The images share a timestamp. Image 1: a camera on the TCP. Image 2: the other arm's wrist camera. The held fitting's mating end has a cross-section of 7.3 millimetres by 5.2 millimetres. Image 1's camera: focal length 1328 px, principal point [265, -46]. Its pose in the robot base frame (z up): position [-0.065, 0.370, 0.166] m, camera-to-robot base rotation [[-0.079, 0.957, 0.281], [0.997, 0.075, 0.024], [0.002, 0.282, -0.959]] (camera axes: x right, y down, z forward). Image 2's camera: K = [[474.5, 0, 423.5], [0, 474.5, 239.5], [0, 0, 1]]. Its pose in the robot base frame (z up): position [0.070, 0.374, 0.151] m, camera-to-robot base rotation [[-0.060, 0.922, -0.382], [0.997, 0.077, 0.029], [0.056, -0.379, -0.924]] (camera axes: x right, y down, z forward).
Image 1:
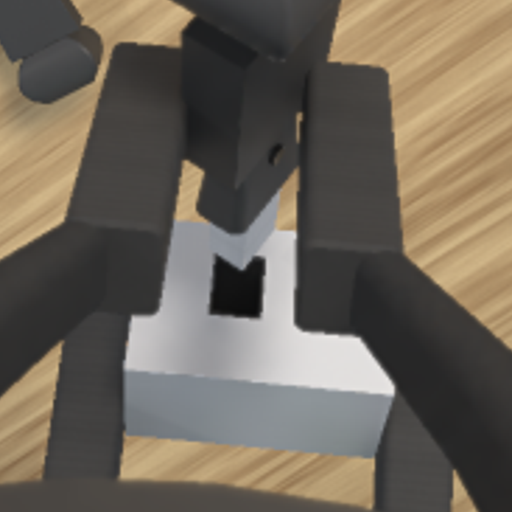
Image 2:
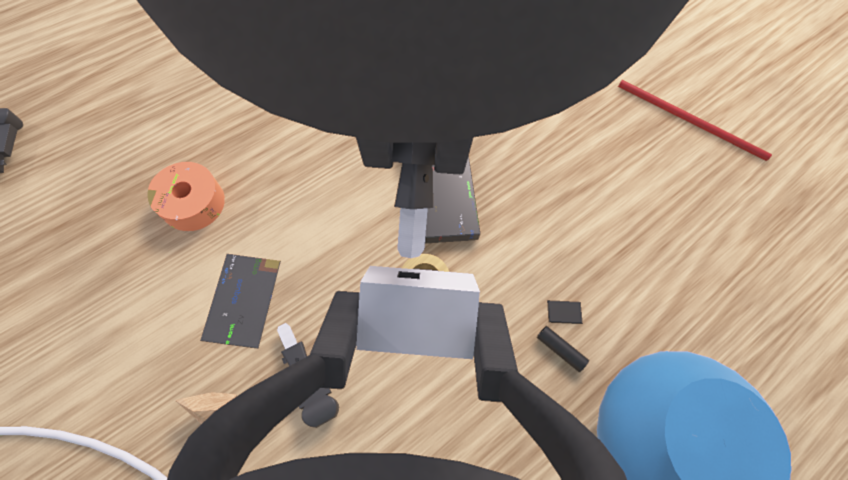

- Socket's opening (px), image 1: [237, 285]
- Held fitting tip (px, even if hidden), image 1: [240, 247]
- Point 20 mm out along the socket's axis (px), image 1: [246, 203]
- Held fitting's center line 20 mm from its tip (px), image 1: [250, 161]
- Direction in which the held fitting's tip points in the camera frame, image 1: [-0.07, 0.67, 0.74]
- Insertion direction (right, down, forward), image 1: [-0.07, 0.67, 0.74]
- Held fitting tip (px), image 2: [410, 256]
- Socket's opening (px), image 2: [408, 275]
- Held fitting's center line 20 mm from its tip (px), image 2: [415, 191]
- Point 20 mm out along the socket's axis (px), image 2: [413, 210]
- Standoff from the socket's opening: 5.4 mm
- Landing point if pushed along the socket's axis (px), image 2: [409, 273]
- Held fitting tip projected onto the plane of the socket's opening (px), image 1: [238, 268]

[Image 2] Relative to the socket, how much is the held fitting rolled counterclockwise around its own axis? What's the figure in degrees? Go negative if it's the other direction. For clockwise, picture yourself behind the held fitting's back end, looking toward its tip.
-30

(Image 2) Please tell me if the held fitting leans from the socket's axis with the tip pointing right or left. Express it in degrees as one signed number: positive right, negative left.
0

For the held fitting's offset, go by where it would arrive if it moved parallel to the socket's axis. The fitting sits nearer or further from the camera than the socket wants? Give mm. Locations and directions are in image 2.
Further, 2.4 mm.

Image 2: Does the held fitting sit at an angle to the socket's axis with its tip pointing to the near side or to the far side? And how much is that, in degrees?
0°

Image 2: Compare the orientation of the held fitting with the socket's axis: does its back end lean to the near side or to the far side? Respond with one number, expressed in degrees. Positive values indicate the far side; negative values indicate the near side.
0

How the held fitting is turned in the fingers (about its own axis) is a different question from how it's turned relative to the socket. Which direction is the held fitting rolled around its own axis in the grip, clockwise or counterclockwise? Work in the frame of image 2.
Clockwise

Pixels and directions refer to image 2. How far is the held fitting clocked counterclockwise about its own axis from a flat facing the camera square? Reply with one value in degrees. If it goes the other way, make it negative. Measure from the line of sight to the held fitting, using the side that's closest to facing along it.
-32

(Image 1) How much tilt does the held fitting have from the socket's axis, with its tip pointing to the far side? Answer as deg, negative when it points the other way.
0
